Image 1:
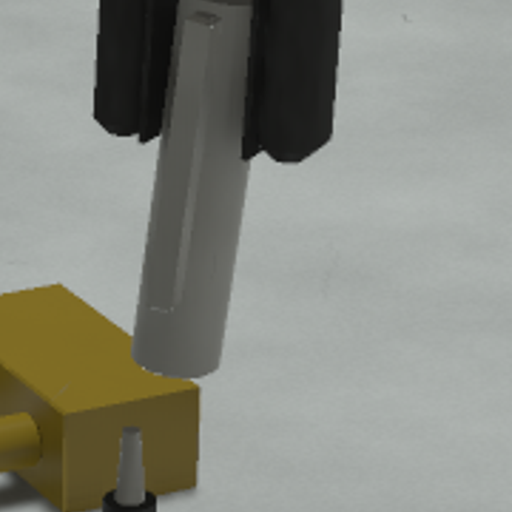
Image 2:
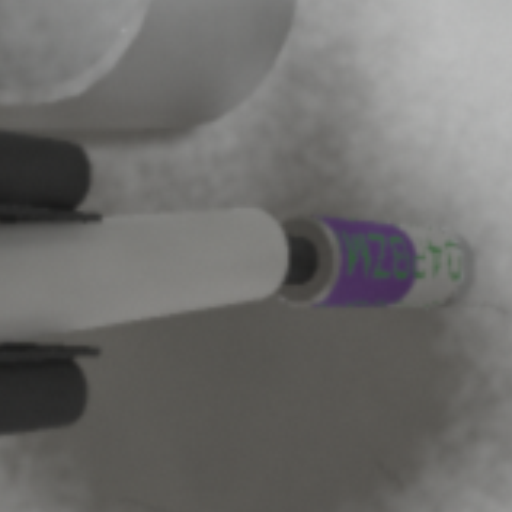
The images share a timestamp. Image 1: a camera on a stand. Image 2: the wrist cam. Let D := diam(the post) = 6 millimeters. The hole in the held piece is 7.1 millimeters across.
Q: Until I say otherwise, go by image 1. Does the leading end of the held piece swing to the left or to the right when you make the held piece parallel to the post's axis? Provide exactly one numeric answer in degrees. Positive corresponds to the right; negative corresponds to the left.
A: 6
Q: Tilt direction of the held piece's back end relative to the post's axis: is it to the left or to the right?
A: Right
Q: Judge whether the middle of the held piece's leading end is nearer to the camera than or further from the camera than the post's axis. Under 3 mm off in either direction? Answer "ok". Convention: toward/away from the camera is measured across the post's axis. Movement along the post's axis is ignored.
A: Further
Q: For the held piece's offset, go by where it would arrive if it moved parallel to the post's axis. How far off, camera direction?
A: 10.0 mm too far from the camera.
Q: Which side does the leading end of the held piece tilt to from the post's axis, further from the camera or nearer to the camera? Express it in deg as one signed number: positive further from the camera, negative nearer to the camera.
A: 3
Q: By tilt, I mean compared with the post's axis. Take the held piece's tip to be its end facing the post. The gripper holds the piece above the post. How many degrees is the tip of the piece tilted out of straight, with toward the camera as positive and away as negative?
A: -3°
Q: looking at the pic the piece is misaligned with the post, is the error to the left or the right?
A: to the right
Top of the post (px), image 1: (131, 429)
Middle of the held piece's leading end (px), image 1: (175, 359)
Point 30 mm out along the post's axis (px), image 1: (139, 144)
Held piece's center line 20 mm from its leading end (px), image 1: (201, 179)
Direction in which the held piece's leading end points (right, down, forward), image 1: [-0.09, 0.87, 0.48]
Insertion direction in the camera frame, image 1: [0.00, 0.90, 0.43]
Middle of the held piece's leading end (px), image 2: (253, 253)
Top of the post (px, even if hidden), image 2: (194, 255)
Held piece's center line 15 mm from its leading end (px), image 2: (148, 265)
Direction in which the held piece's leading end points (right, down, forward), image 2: [0.64, -0.10, 0.77]
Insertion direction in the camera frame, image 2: [0.64, 0.01, 0.77]
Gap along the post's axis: 3.4 mm
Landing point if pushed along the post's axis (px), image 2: (273, 254)
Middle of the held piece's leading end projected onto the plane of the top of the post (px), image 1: (174, 389)
